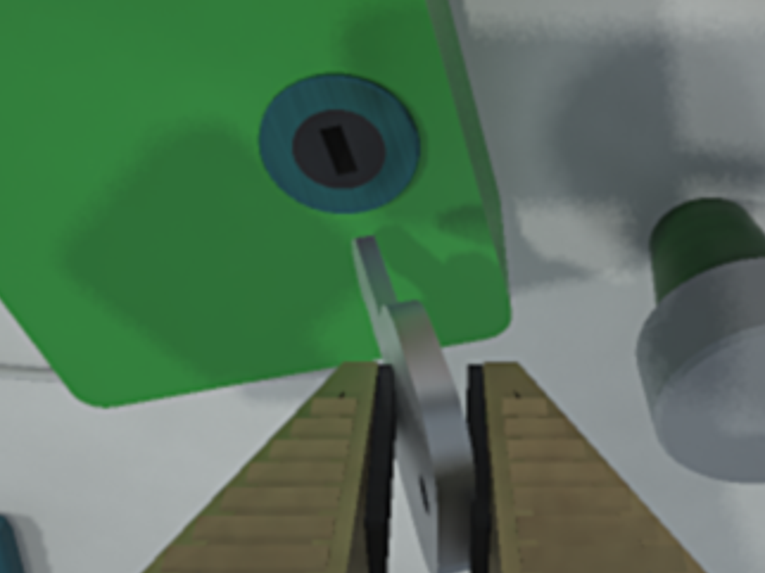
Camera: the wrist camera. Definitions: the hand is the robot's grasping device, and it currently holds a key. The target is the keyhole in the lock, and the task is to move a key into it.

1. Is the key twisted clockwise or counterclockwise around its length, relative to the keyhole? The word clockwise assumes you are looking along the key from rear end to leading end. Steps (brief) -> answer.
Across its leading end, its midline runs from [352, 247] to [371, 244]
Matched to the keyhole, that would run from [352, 249] to [370, 242]
So it's rolled about 14° clockwise
Final answer: Clockwise
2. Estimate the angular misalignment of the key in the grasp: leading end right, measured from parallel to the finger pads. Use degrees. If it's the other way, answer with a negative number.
-16
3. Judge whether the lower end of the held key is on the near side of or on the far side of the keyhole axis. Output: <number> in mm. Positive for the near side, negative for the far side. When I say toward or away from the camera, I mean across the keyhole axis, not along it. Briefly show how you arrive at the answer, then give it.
Leading end at [361, 246], keyhole at [339, 150]
Gap along the axis ≈ 8.2 mm
Pushed straight in, it lands at [366, 212]
Its miss has a component of 56.8 px to the far side
Scale that way ≈ 5.53 px/mm
Offset = 56.8 / 5.53 = 10.3 mm
Final answer: -10.3
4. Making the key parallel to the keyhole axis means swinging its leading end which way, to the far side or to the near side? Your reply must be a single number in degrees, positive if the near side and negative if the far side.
5
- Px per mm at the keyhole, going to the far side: 5.8
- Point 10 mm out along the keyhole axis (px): [330, 189]
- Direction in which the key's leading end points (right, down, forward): [-0.27, -0.51, 0.82]
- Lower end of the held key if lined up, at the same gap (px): [332, 181]
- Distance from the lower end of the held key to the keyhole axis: 11.7 mm
